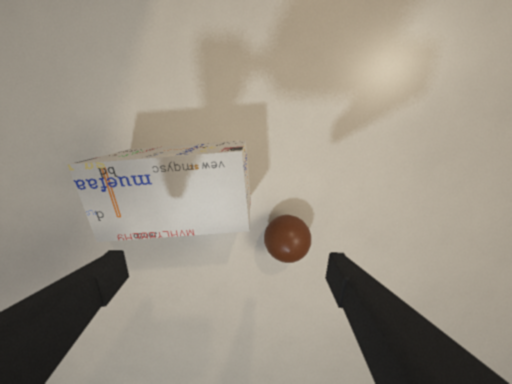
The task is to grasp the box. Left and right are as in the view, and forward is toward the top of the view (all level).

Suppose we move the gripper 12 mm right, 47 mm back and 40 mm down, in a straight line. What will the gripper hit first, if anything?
Nothing
